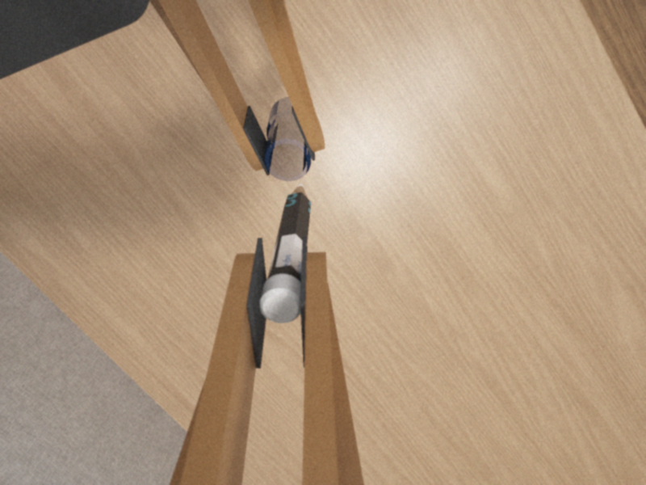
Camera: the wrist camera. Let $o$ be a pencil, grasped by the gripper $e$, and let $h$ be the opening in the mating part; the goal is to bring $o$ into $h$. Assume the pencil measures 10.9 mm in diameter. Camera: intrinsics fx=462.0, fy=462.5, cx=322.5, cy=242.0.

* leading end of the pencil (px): [300, 184]
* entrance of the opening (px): [287, 161]
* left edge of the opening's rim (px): [268, 159]
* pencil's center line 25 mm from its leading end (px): [296, 208]
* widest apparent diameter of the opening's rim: 38 px
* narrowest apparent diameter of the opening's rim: 34 px
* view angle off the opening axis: 27°
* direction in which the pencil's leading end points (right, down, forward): [0.02, -0.46, 0.89]
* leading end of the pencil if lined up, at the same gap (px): [285, 183]
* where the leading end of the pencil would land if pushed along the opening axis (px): [301, 162]

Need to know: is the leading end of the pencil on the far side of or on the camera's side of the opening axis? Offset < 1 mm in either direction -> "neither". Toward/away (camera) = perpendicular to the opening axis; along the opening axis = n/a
neither

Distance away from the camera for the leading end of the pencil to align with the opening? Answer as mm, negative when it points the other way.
0

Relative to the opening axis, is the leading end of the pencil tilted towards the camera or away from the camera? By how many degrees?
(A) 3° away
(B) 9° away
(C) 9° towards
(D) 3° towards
B

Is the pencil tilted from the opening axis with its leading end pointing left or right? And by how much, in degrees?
3° right

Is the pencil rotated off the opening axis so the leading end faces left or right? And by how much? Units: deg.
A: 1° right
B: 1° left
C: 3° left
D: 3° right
D

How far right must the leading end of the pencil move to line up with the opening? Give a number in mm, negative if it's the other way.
-6
